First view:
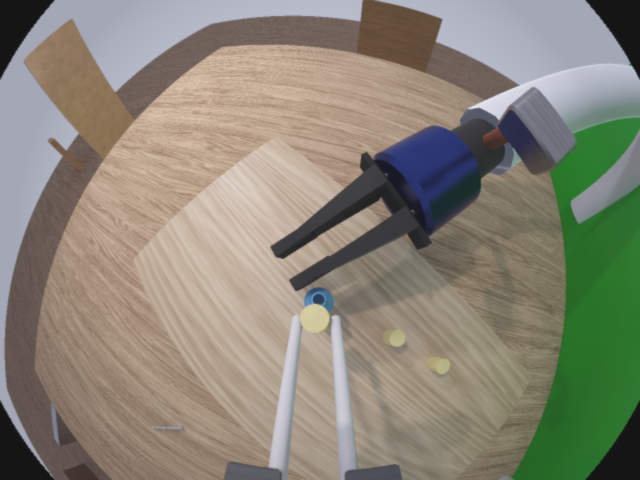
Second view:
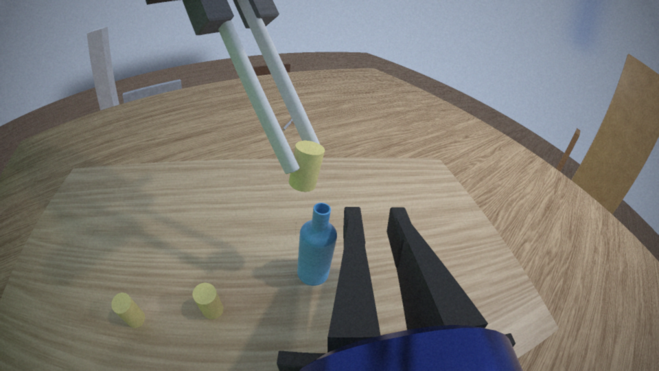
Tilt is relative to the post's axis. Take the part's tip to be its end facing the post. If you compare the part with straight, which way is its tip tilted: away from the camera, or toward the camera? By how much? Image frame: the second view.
Toward the camera, 4 degrees
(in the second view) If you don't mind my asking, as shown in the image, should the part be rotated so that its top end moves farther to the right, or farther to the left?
Its top end should move 6° farther to the left.
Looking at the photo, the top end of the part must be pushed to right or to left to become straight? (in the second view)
left
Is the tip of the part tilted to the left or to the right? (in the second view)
The tip is tilted to the left.
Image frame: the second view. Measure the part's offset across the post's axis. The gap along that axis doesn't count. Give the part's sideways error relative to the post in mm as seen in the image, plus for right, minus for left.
-13 mm
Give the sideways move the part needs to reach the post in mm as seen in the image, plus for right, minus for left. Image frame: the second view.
+13 mm
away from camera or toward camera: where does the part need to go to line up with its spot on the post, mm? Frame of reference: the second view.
toward camera, 7 mm
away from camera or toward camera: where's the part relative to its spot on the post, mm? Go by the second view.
away from camera, 7 mm
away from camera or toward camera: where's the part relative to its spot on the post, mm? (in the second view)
away from camera, 7 mm
